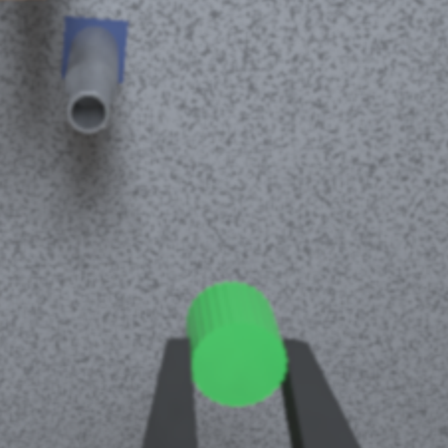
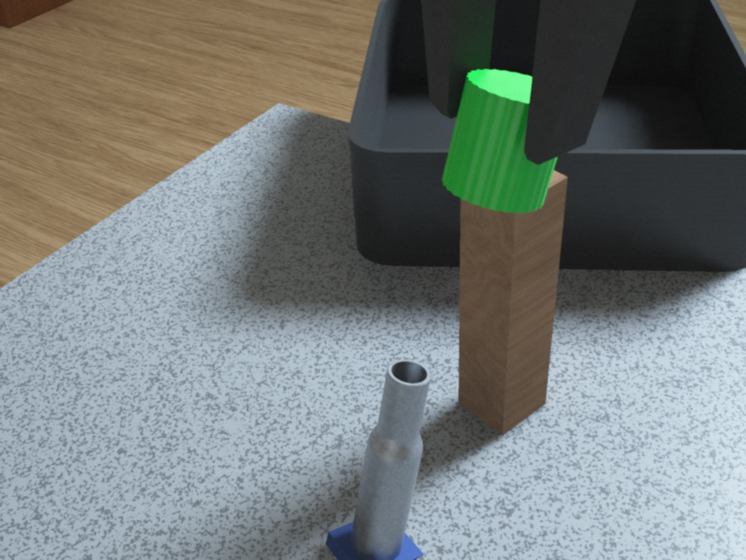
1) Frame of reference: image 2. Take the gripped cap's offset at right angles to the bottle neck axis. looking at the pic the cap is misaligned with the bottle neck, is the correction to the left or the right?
to the left

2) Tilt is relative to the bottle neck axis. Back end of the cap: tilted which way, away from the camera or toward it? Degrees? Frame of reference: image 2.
Away from the camera, 3°

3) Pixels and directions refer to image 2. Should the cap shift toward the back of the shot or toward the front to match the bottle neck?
Toward the back

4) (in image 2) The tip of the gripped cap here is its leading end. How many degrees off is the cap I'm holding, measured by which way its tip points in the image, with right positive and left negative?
-2°
